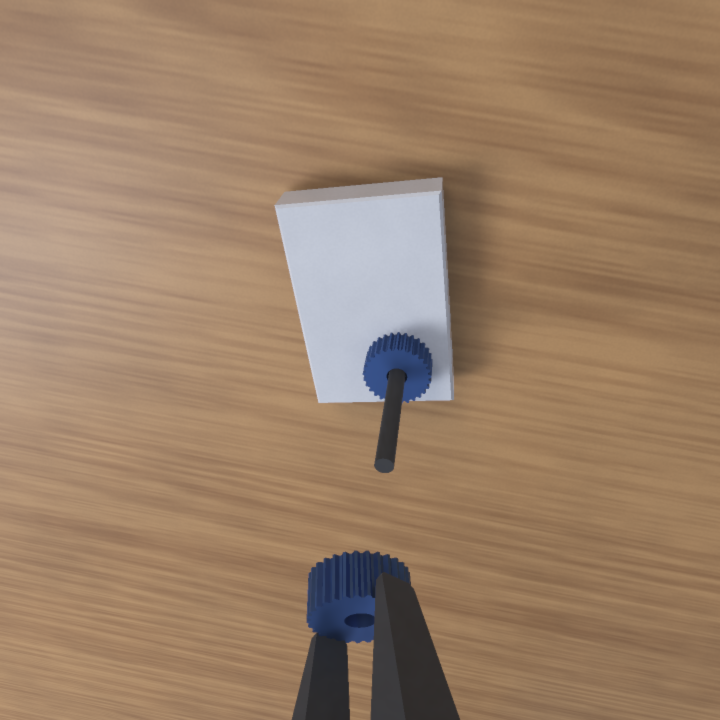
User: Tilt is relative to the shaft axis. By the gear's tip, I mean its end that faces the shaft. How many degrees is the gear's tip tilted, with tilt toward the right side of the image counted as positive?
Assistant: -10°

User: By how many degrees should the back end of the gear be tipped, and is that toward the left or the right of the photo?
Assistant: 10°, toward the left.

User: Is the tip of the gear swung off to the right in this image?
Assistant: No.

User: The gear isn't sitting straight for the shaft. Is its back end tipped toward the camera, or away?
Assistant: Away

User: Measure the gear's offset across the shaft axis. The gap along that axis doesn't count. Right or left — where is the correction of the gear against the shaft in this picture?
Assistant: Right

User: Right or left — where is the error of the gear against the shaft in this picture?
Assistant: Left

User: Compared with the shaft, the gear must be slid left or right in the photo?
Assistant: Right
